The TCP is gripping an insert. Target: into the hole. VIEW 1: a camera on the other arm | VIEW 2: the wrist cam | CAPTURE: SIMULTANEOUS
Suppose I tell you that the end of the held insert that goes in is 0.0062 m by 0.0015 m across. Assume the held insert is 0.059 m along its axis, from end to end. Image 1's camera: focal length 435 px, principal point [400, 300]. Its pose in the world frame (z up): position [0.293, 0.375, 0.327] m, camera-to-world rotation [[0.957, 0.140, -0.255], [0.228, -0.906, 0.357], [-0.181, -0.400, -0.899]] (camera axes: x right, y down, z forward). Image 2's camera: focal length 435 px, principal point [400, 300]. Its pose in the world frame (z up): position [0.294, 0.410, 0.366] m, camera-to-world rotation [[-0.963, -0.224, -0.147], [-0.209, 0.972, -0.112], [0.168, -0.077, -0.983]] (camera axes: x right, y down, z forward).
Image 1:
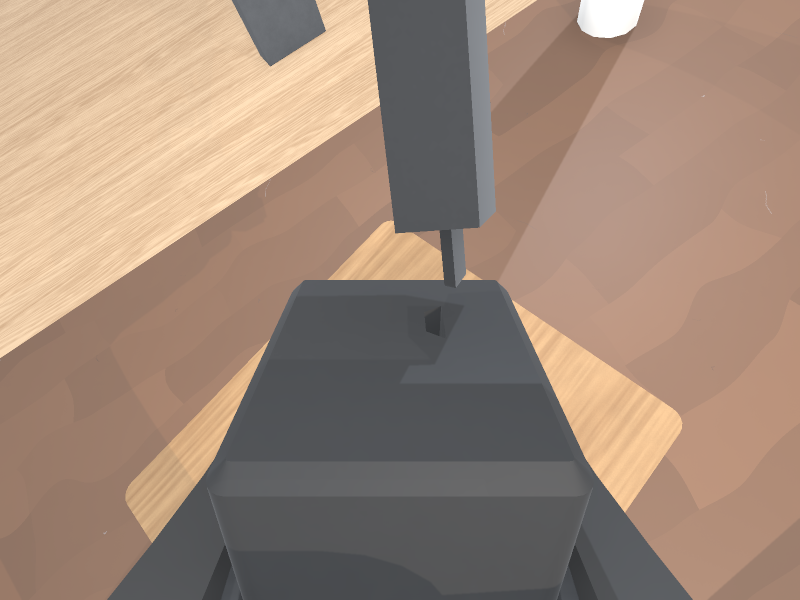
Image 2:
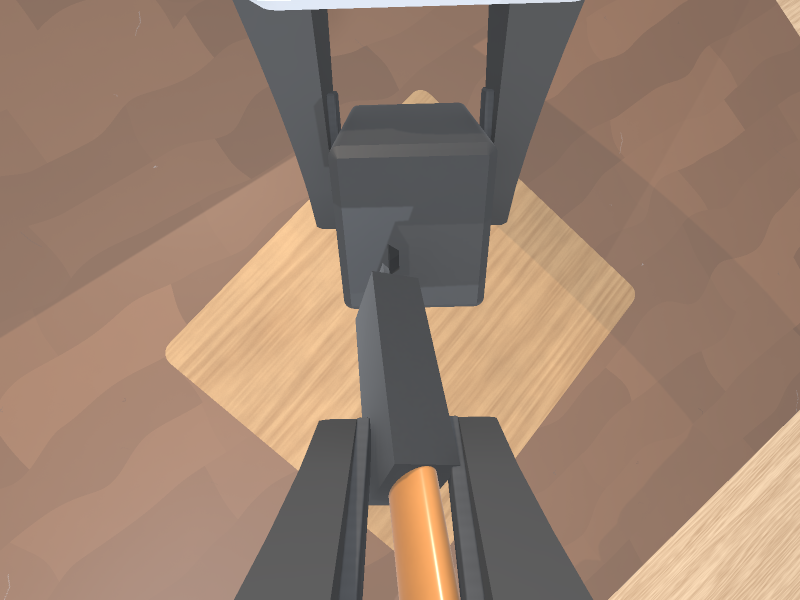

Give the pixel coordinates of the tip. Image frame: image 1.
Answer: [454, 281]
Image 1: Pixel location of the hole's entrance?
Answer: [434, 321]
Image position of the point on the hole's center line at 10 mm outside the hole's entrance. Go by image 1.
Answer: [437, 244]
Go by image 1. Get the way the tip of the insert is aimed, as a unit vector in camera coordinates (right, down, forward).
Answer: [0.12, 0.95, 0.28]
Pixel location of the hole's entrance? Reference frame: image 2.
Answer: [393, 260]
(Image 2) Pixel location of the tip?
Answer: [382, 274]
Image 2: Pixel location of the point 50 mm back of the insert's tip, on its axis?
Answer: [421, 554]
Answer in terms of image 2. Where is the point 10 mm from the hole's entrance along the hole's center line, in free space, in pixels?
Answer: [393, 284]
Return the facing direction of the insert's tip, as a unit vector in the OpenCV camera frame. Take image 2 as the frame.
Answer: [-0.12, -0.70, 0.70]
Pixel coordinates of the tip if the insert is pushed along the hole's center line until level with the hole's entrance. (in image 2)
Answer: [383, 262]
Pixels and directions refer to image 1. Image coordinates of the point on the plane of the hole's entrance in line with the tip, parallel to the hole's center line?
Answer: [452, 319]
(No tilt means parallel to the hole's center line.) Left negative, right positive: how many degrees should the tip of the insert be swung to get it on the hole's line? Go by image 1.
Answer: -8.0°
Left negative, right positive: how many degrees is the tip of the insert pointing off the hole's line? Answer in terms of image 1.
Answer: 8.0°
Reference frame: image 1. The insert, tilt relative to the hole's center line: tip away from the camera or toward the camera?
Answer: Toward
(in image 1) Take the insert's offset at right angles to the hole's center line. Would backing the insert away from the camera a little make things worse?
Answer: Yes
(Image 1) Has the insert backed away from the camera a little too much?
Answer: Yes
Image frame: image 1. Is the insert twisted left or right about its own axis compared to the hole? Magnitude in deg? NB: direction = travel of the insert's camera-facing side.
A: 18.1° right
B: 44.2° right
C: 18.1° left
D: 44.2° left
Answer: C
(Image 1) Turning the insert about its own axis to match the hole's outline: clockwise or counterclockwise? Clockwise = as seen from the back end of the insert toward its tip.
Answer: Counterclockwise
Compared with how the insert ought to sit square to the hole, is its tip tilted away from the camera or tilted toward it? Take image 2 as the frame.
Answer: Toward it
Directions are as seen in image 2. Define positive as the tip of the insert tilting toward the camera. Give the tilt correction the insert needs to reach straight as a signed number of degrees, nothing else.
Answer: -11.8
